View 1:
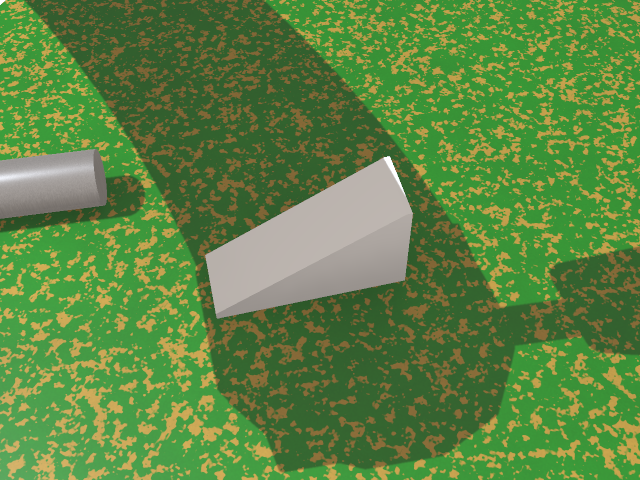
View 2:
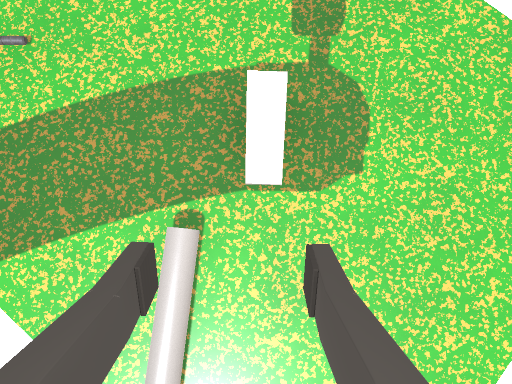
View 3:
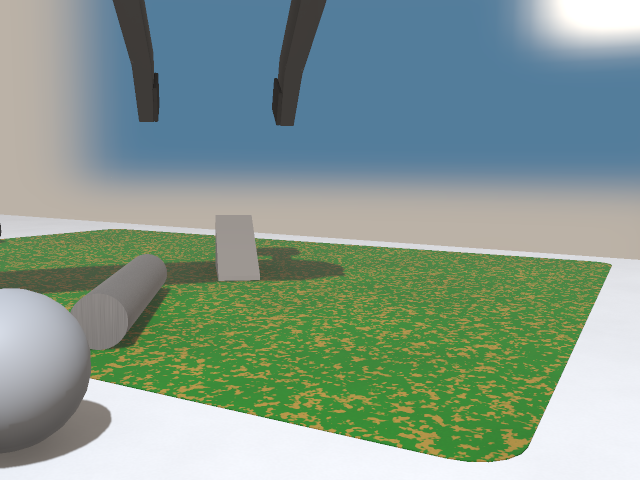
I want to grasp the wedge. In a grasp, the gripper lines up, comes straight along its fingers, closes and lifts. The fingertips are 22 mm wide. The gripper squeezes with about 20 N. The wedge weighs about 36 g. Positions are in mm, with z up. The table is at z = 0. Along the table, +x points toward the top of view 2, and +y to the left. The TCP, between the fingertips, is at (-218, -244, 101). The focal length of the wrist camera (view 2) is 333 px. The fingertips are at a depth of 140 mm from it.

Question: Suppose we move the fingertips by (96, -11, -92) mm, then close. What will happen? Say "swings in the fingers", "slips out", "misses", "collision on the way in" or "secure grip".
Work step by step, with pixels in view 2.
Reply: Open fingertips: (214, 124) and (298, 125)
Their height above the table: 9 mm
Way in: clear.
The fingers overlap it by 15 mm from their tips.
Width at the pads: 26 mm
Once gripped, the pads press on it head-on.
Weight: about 36 g
Center of mass: (265, 120)
The pads can hold that.
Answer: secure grip
